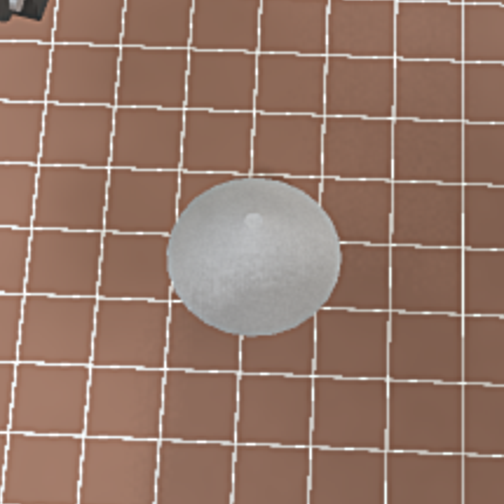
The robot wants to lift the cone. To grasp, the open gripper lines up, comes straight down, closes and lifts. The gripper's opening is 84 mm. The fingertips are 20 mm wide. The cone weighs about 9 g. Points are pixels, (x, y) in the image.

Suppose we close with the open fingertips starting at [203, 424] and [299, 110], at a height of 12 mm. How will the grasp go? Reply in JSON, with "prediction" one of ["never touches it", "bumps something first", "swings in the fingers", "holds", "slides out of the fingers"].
{"prediction": "slides out of the fingers"}
